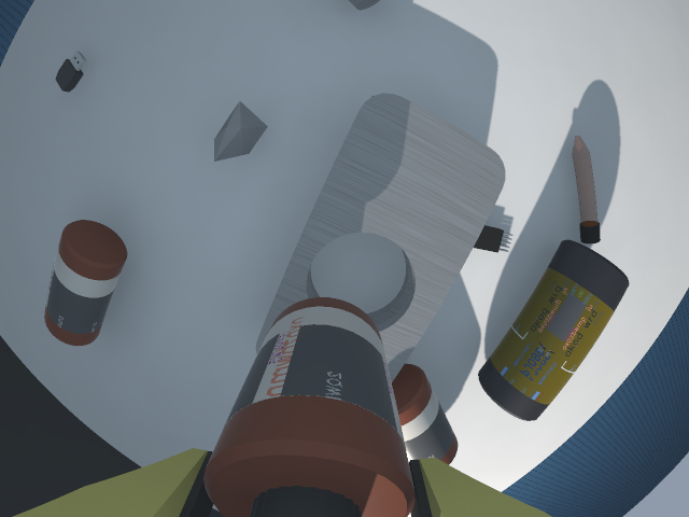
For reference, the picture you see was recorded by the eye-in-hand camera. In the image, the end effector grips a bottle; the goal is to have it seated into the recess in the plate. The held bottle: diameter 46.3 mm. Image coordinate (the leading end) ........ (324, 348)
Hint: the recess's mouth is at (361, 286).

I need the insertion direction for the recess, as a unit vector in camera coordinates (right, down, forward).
[-0.01, -0.27, 0.96]

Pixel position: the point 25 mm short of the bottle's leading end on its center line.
(320, 385)

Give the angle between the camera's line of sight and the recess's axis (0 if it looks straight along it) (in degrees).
21.2

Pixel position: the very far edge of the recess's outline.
(361, 335)

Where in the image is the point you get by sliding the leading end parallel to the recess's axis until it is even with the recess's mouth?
(327, 314)

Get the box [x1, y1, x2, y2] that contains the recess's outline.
[306, 232, 415, 335]

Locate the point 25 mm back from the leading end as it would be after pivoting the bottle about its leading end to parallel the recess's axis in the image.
(321, 387)

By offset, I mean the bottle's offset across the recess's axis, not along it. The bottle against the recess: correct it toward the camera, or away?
toward the camera

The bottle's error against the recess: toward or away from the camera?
Away

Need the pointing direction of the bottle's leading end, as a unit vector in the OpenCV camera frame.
[0.00, -0.24, 0.97]

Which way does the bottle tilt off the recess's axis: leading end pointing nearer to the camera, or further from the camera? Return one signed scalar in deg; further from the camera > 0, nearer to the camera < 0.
2.1

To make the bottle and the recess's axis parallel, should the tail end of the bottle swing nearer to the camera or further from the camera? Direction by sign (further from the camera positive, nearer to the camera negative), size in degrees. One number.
2.1

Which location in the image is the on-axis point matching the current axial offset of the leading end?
(366, 316)

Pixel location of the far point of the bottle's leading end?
(327, 389)
